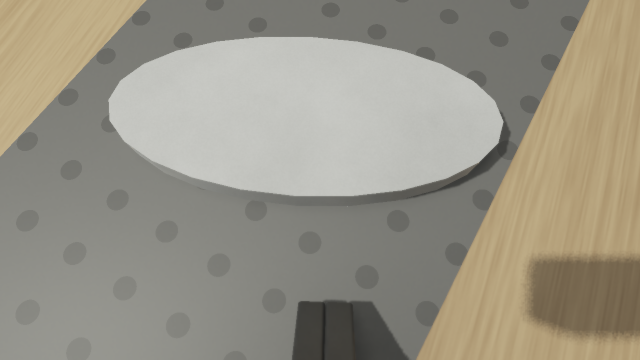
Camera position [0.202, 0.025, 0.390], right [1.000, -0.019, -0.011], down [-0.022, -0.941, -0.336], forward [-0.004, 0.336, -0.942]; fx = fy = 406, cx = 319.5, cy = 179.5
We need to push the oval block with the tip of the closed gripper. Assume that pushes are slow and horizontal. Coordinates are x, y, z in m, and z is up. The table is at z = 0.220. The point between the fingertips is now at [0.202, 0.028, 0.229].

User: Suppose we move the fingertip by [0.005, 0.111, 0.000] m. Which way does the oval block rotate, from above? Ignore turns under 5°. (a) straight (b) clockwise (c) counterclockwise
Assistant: c
